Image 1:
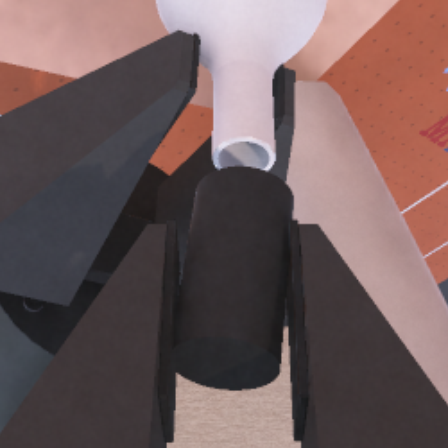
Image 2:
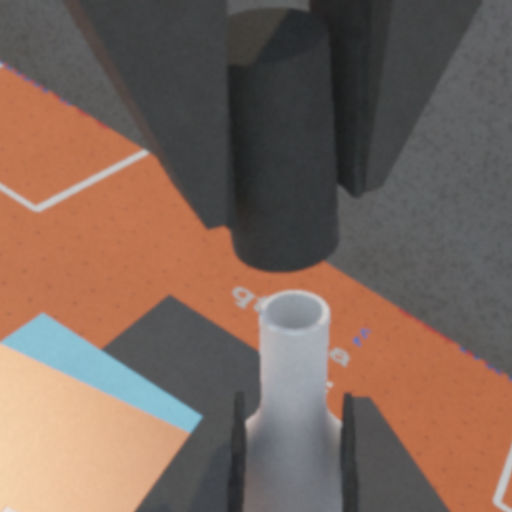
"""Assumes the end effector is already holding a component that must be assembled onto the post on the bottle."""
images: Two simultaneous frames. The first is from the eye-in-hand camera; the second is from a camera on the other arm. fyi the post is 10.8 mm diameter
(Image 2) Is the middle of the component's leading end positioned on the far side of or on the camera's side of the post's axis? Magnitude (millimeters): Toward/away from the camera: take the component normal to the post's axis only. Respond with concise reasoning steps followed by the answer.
Image 2: leading end at (286, 240), post at (294, 310)
Image 1: leading end at (245, 196), post at (243, 158)
Let g be the gap along the axis, d the offset away from image 2's camera, and s the offset to the right in image 2
s ≈ -1.3 mm
In image 2 it looks 10.3 mm out along the axis: 0.79 g + 0.62 d = 10.3
In image 1 it looks 6.2 mm out along the axis: 0.76 g - 0.59 d + 0.28 s = 6.2
Solving: g = 10.8 mm, d = 2.8 mm
Answer: far side, 2.8 mm
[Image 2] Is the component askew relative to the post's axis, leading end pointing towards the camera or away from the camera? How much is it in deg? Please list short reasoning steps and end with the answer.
If it were straight, the component would be seen about 57° from end-on
It's seen about 54° from end-on
Its tail end leans 57 - 54 = 3° towards the camera, so its leading end points away from the camera
Answer: away, 3°
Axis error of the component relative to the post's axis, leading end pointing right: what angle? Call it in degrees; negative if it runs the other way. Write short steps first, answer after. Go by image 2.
Leading end at (286, 240)
30 mm back along its center line: (262, 40)
If it were straight, that would be at (286, 34)
The difference has a component of 23.5 px left
At about 8.17 px/mm, that's 23.5 / 8.17 = 2.9 mm
Its tail end leans asin(2.9 / 30) = 6° that way, so its leading end points right
Answer: 6
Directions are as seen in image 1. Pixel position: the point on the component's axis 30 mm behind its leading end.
(224, 360)
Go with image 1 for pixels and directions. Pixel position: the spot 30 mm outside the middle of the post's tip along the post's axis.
(246, 307)
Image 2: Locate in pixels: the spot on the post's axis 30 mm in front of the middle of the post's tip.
(295, 127)
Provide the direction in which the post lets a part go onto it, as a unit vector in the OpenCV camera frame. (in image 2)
[0.00, 0.73, 0.68]
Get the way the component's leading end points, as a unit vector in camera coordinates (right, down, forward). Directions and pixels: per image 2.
[0.09, 0.69, 0.72]
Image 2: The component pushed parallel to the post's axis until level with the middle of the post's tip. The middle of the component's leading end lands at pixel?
(286, 299)
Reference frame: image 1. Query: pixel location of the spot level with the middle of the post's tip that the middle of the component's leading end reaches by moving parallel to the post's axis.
(244, 146)
